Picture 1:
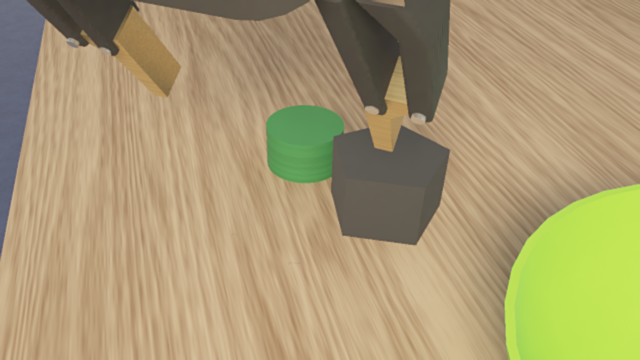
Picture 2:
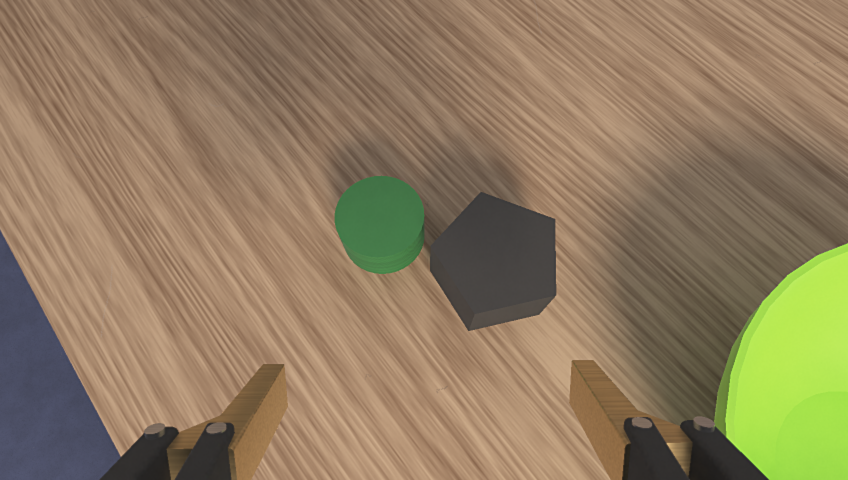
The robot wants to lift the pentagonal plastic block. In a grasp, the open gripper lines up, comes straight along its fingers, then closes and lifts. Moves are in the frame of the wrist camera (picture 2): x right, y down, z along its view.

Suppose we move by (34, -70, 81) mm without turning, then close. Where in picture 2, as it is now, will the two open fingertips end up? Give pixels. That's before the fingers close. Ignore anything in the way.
(401, 195) and (590, 192)

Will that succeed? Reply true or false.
false

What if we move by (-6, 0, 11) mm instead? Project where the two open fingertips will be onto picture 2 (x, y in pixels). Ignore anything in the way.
(278, 376) and (544, 373)

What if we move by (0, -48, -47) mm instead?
(227, 237) and (632, 231)
